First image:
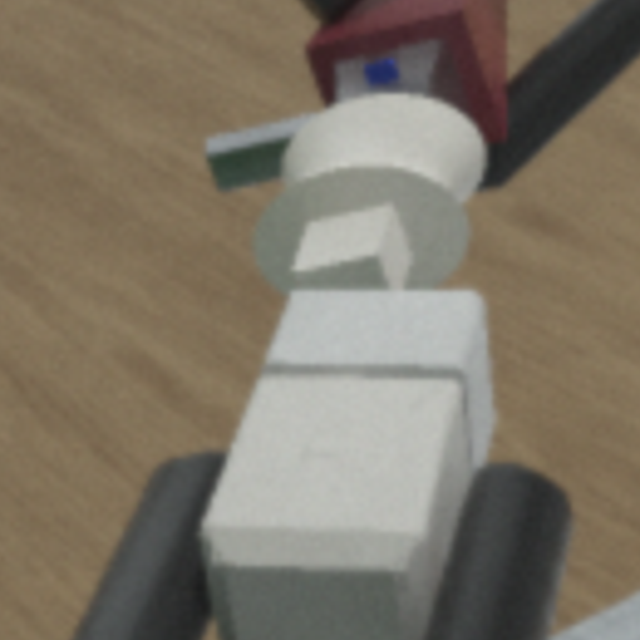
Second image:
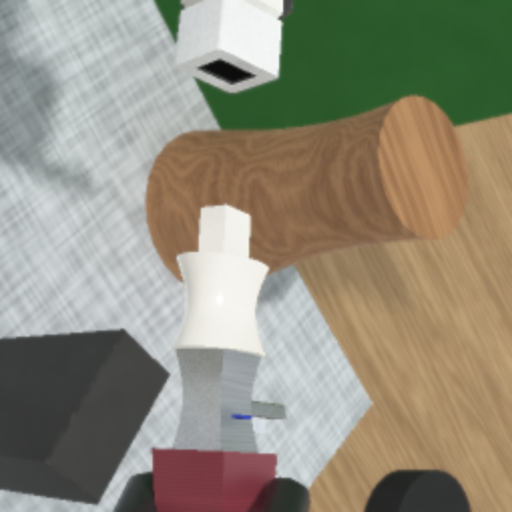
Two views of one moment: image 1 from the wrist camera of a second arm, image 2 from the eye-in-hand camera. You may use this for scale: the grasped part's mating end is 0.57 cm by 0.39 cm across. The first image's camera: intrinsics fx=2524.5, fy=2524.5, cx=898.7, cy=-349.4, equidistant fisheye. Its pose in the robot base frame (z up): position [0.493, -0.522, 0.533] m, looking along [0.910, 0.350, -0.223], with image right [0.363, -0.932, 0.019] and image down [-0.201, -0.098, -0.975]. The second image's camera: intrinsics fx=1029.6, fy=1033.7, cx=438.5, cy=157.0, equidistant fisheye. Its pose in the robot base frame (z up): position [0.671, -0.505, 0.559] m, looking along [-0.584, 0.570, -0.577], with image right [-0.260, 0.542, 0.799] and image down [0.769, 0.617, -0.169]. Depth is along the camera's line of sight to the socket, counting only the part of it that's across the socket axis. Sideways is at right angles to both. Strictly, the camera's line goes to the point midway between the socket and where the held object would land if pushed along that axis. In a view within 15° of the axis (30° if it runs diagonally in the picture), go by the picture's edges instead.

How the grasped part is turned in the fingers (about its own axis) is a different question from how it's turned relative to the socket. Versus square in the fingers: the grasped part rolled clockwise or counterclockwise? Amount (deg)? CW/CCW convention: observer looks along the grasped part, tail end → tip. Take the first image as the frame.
Counterclockwise, 21.0°
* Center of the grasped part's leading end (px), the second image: (226, 211)
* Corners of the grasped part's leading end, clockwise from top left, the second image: (201, 207), (226, 204), (250, 215), (225, 217)
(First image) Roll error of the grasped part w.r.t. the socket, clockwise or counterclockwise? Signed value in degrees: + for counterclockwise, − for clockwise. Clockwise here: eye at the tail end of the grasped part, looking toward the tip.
-13.4
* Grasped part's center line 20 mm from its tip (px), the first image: (386, 153)
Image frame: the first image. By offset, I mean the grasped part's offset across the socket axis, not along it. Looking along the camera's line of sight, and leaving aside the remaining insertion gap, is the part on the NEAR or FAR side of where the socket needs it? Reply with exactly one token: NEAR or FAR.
FAR
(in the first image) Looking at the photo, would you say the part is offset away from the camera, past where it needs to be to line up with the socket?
Yes
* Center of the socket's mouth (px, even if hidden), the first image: (392, 360)
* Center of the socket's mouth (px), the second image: (226, 72)
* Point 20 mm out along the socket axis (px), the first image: (442, 194)
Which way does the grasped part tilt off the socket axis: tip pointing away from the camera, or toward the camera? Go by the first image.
Toward
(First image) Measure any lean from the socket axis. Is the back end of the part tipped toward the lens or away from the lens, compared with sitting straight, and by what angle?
Away from the lens, 2.3°
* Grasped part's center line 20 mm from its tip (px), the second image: (218, 368)
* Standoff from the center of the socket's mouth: 16.0 mm
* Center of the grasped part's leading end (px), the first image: (345, 288)
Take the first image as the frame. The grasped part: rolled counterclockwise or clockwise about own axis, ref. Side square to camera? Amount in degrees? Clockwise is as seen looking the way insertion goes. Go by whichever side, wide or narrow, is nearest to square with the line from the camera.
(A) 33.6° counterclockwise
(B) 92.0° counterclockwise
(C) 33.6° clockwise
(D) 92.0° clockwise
C
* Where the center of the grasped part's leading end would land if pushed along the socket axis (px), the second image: (234, 95)
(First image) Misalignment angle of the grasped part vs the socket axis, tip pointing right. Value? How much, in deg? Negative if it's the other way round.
1.3
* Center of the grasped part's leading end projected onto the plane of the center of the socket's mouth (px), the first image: (297, 427)
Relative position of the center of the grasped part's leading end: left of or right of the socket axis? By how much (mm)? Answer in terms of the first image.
Left, 3.9 mm
